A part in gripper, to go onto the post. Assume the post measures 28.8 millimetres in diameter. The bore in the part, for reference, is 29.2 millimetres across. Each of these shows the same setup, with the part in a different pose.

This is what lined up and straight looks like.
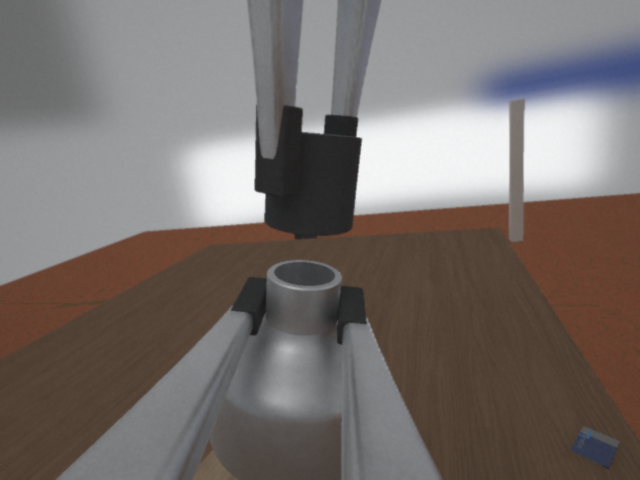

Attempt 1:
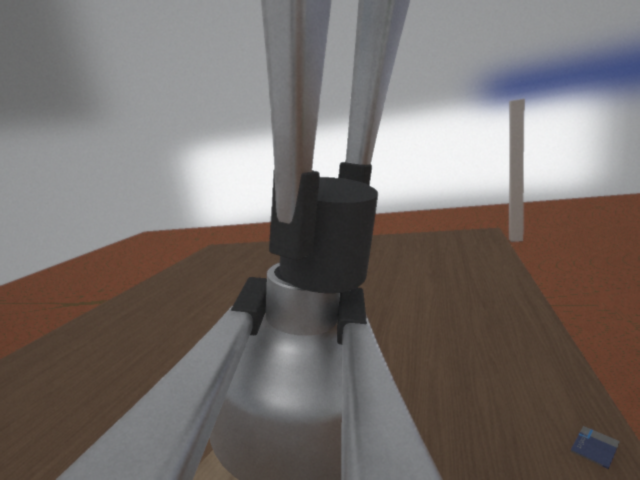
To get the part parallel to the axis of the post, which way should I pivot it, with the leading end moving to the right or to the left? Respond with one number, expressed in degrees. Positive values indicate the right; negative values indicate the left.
-0.3
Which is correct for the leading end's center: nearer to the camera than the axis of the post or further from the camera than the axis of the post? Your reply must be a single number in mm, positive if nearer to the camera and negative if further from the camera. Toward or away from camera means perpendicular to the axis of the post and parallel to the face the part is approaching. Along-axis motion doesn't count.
4
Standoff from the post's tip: 3 mm

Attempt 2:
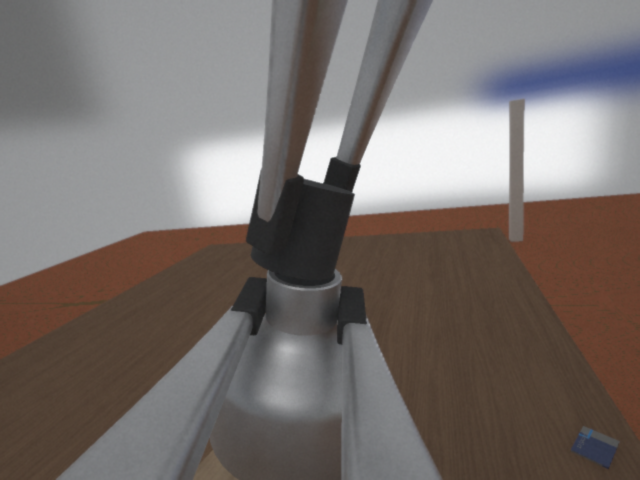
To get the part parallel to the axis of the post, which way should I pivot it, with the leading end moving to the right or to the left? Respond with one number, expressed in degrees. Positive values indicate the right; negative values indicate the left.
9.6
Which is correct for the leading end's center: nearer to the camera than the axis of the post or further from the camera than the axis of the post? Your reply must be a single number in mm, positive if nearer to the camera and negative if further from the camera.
-1
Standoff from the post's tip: 3 mm

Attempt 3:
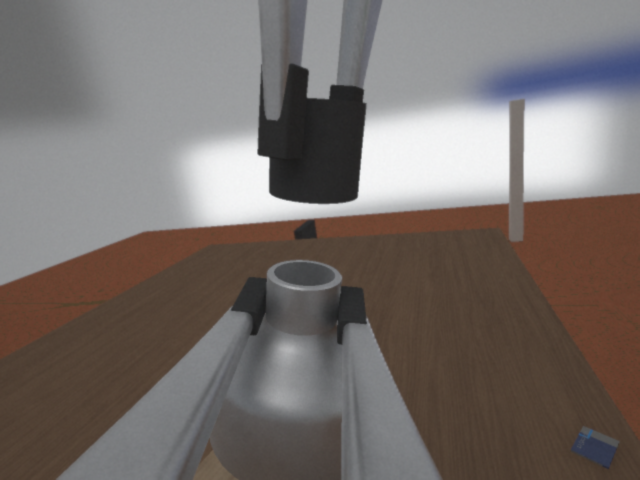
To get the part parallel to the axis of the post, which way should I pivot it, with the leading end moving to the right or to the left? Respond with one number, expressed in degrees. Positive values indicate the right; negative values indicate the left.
-1.5
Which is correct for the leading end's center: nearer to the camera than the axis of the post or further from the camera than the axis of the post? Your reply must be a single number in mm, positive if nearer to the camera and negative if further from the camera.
-2
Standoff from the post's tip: 30 mm

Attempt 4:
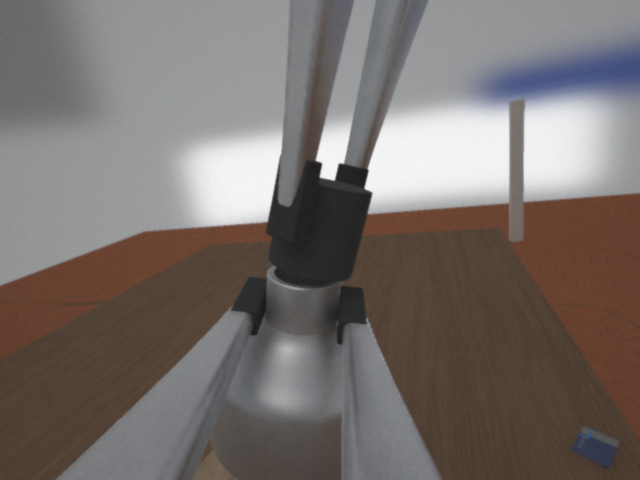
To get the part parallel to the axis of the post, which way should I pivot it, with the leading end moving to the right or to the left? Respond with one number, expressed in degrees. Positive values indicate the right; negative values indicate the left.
7.6
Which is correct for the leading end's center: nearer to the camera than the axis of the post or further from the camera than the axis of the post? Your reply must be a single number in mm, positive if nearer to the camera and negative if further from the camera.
1
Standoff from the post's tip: 4 mm

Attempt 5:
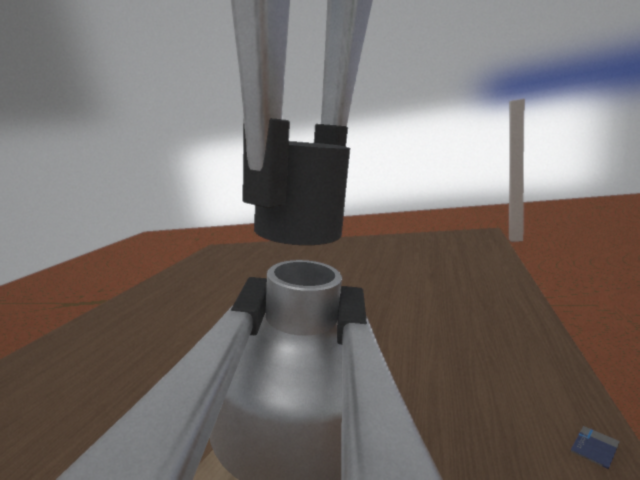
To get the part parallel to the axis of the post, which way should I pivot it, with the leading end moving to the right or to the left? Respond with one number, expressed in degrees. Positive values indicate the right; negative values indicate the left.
0.0
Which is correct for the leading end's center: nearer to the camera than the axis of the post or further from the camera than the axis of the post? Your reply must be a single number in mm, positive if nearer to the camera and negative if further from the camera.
0
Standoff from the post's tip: 16 mm

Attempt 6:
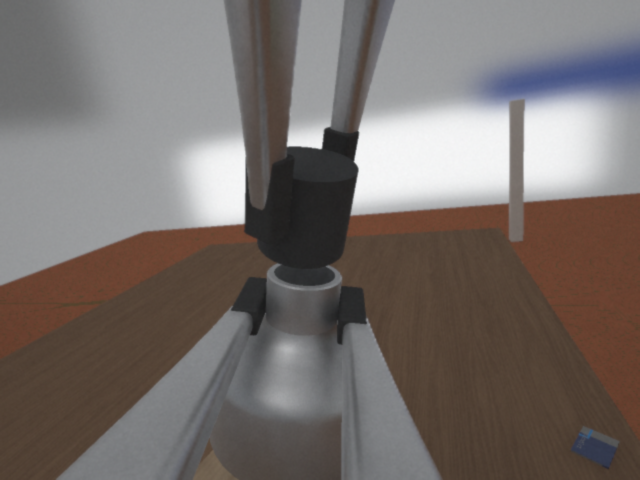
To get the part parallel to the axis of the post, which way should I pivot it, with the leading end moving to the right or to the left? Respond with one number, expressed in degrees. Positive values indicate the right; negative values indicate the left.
2.2
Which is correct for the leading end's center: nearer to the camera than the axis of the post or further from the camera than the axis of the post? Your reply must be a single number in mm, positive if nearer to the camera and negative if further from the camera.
0
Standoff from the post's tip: 12 mm

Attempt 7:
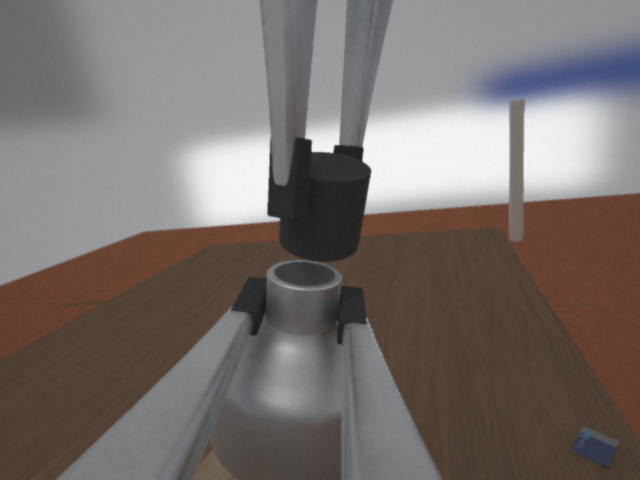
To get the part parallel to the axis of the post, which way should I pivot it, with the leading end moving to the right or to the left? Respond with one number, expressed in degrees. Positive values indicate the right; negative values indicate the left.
1.2
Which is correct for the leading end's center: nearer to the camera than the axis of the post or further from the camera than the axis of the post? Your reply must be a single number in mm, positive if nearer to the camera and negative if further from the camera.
-12
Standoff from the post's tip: 10 mm
